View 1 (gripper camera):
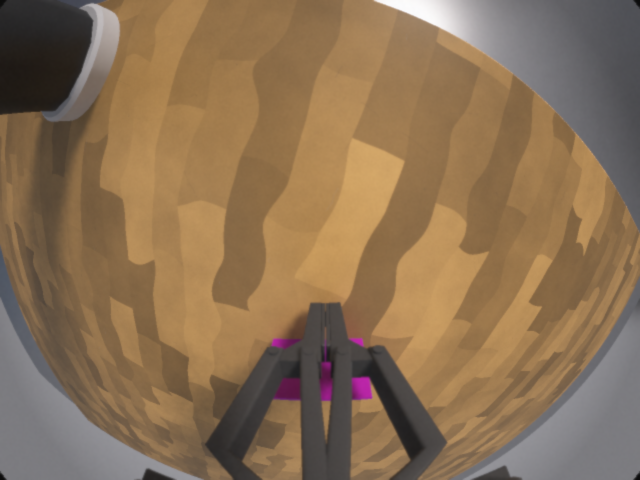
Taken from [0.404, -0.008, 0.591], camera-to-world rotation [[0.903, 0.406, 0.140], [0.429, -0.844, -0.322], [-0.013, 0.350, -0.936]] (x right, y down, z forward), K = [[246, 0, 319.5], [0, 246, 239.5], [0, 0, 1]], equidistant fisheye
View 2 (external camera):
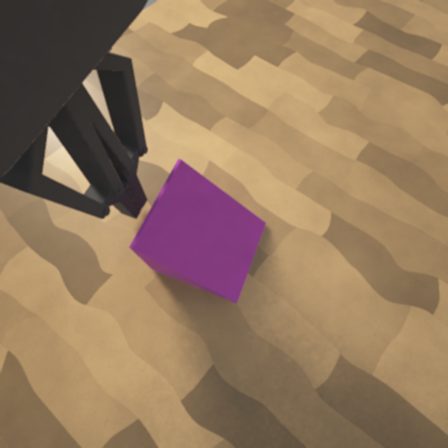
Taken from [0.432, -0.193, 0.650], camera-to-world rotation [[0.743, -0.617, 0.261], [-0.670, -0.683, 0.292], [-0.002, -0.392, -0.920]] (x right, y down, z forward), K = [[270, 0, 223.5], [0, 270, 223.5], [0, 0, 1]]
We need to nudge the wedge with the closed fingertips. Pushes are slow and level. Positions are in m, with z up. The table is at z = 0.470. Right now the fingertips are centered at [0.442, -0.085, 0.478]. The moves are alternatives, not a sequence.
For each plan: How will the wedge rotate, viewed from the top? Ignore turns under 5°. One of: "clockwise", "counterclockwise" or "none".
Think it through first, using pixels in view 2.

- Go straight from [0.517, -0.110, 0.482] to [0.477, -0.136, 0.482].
Center of mass: [196, 233]
Path: [235, 166] to [218, 223]
Looking along the push, its line passes 0.011 m left of the center of mass.
Pushing on the left turns it clockwise.
Answer: clockwise

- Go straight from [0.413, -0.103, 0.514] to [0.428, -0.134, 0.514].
Center of mass: [196, 233]
Path: [89, 231] to [145, 254]
Looking along the push, its line passes 0.029 m right of the center of mass.
Pushing on the right turns it counterclockwise.
Answer: counterclockwise

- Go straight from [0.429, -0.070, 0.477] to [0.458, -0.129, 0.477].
Center of mass: [196, 233]
Path: [107, 204] to [191, 236]
The line of the push goes through the center of mass.
That leaves almost no lever to turn it.
Answer: none
